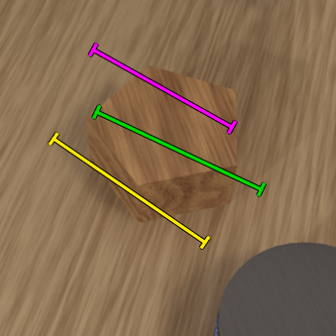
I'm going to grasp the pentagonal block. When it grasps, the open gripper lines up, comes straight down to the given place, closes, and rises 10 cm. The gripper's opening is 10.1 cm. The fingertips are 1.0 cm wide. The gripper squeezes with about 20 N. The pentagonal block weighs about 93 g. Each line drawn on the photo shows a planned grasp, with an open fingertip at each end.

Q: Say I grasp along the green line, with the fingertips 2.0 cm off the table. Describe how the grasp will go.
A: It's held firmly, and lifts cleanly.
